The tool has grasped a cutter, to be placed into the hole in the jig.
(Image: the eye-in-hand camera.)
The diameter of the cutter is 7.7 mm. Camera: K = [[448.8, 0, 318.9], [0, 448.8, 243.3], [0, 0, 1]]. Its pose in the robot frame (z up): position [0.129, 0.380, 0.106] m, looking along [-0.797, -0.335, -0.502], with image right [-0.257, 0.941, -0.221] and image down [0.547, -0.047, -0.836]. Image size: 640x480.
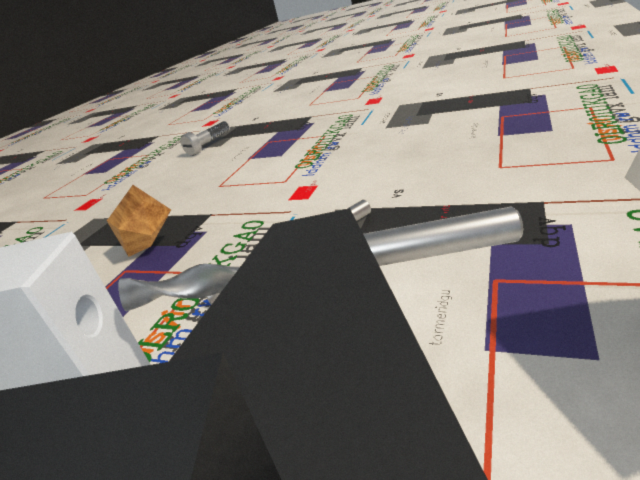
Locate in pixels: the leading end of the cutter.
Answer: (123, 295)
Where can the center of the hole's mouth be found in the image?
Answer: (89, 315)
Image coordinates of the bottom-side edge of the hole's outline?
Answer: (93, 334)
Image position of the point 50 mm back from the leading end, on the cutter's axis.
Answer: (335, 256)
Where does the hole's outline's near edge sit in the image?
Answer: (77, 318)
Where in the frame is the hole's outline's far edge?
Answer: (100, 313)
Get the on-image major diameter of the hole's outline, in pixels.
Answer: 38 px
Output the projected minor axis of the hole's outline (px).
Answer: 24 px
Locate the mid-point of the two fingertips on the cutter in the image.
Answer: (319, 247)
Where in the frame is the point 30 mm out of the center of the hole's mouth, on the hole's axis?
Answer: (219, 289)
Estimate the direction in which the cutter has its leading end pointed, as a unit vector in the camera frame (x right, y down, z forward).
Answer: [-0.98, 0.18, 0.08]
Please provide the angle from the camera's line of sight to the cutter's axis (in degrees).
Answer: 61°
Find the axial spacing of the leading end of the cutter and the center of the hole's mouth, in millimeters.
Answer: 5.7 mm
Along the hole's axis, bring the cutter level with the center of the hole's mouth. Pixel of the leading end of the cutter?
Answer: (100, 299)
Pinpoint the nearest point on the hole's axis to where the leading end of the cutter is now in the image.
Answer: (113, 311)
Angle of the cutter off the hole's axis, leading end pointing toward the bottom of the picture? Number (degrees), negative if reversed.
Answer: -1
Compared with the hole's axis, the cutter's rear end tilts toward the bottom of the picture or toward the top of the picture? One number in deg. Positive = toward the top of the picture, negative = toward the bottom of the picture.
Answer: -1
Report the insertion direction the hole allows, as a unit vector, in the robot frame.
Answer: [0.29, -0.96, 0.00]
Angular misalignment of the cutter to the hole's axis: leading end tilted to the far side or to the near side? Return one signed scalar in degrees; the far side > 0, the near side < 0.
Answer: -1
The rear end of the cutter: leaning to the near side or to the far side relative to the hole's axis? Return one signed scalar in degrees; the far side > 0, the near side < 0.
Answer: 1
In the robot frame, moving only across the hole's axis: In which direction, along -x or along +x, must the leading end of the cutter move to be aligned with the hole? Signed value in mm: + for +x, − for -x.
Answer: 5.7
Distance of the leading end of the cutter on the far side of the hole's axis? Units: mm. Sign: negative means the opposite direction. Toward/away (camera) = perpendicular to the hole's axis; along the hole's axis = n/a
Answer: 5.1
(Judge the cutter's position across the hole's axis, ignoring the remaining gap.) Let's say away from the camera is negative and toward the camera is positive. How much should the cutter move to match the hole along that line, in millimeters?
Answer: +5.1 mm
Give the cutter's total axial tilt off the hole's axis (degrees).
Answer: 2°
